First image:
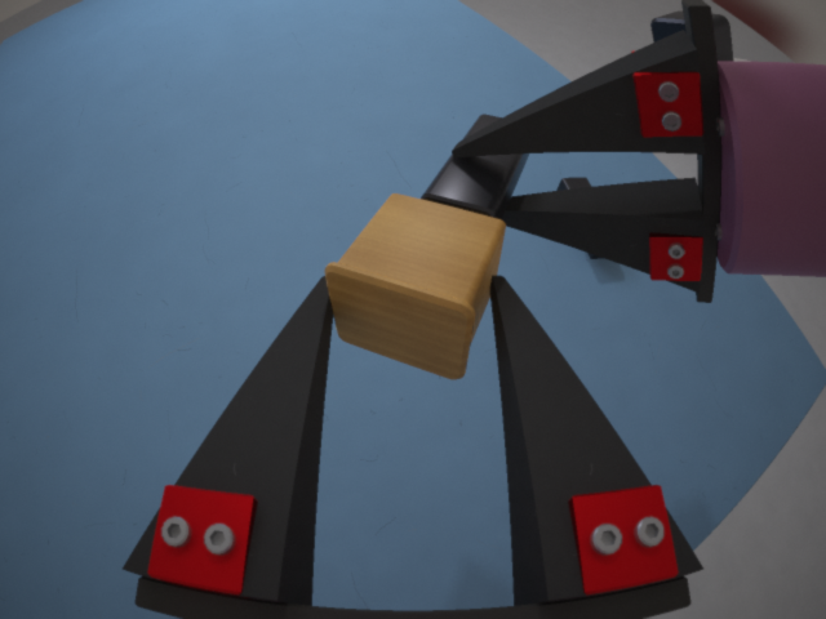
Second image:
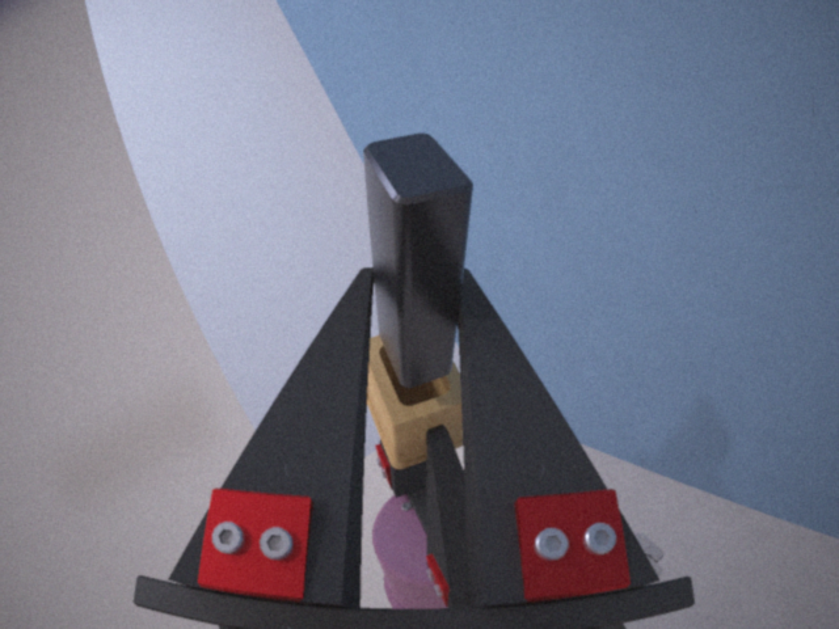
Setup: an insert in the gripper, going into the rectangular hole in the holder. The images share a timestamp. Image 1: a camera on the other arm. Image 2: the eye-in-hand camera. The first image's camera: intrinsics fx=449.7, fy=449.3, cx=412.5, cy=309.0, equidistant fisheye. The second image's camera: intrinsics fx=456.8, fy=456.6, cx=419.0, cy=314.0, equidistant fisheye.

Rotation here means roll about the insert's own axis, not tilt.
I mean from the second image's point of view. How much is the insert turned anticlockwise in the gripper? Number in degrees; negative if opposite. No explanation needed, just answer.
21.8
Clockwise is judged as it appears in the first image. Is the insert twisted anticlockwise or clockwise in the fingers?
clockwise
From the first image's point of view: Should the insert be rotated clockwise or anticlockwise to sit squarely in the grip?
anticlockwise
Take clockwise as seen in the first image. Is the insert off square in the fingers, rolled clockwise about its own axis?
yes
